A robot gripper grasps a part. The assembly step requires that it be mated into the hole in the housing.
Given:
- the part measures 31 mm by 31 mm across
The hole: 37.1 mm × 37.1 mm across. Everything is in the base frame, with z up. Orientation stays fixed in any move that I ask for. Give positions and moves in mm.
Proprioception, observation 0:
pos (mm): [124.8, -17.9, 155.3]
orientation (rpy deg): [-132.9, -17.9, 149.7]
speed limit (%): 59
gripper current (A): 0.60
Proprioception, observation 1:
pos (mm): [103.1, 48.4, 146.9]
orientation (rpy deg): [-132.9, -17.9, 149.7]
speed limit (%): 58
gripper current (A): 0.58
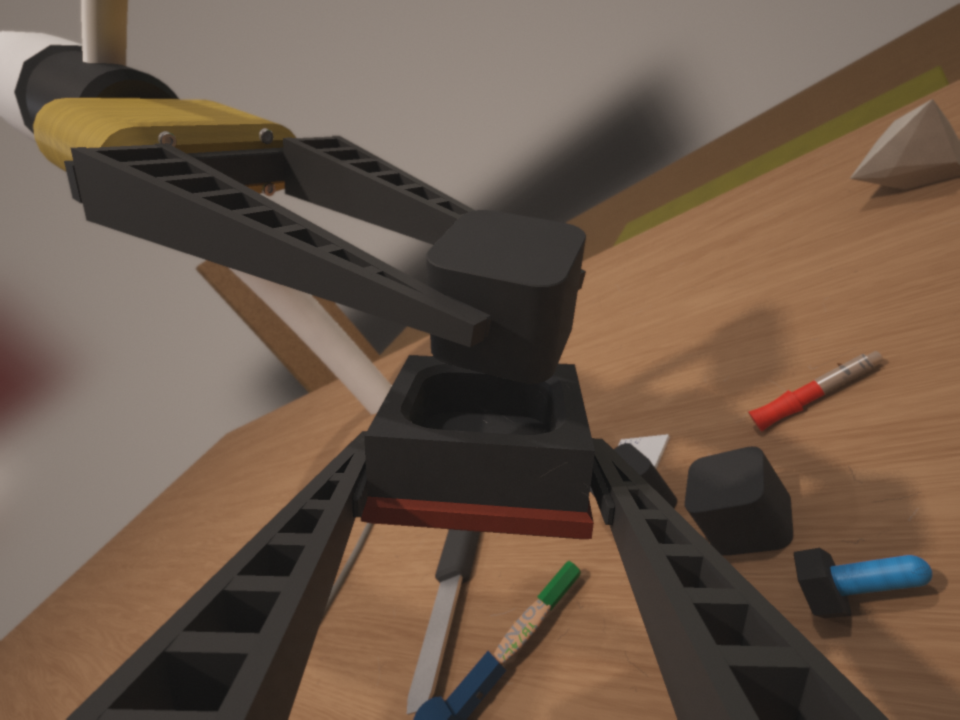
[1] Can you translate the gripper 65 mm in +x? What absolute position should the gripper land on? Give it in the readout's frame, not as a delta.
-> [168.1, 48.4, 146.9]
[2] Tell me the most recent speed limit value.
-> 58%
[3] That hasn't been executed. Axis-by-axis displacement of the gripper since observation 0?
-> [-21.7, 66.3, -8.4]
